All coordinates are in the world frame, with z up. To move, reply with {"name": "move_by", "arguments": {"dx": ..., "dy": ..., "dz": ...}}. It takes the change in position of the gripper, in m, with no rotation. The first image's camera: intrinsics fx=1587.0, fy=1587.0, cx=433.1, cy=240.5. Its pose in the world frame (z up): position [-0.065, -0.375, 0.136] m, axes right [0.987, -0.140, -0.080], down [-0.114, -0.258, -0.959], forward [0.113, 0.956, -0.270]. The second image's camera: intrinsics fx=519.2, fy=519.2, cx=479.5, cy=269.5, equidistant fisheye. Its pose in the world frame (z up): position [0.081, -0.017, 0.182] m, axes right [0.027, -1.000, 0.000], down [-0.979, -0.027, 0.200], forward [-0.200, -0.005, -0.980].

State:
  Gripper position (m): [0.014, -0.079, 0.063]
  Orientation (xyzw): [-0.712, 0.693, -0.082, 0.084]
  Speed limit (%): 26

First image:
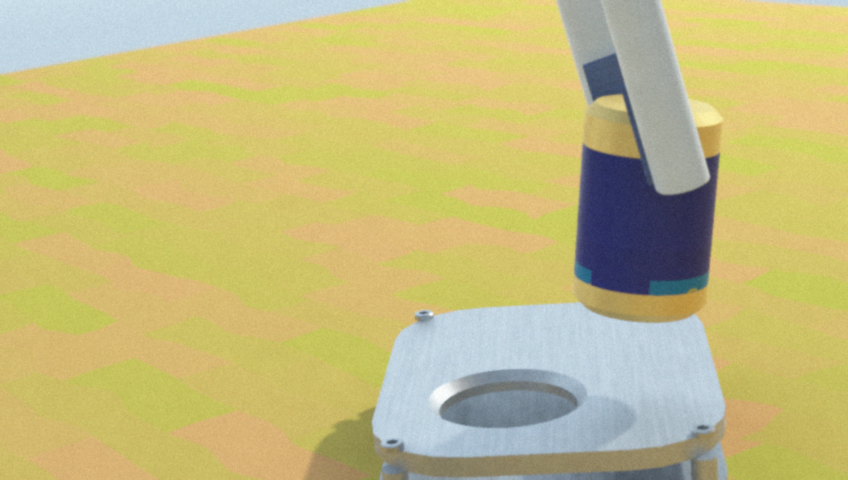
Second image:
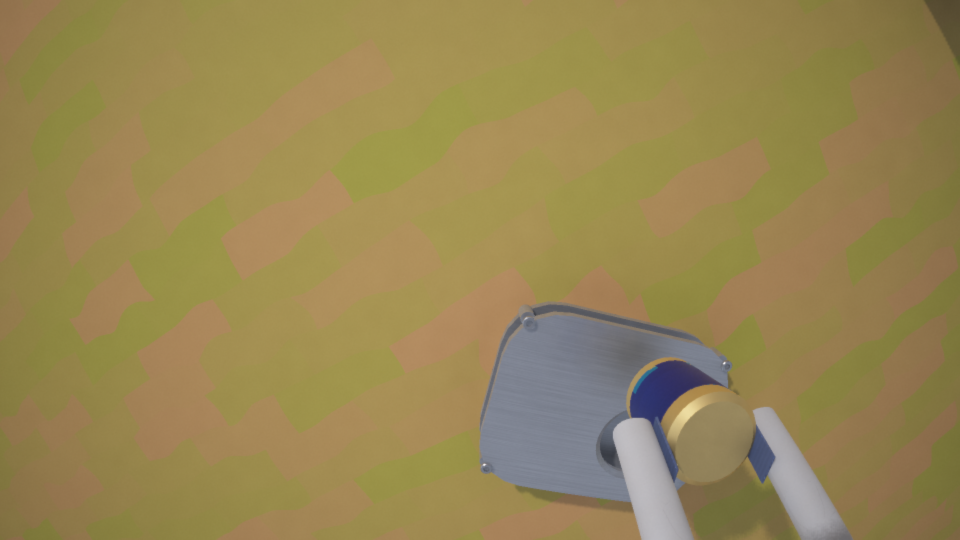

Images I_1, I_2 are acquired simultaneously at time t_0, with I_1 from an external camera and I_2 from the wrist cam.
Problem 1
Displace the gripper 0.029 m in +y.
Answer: {"name": "move_by", "arguments": {"dx": 0.000, "dy": 0.029, "dz": 0.000}}
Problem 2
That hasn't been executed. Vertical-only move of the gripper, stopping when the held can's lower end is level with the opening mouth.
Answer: {"name": "move_by", "arguments": {"dx": 0.000, "dy": 0.000, "dz": -0.016}}
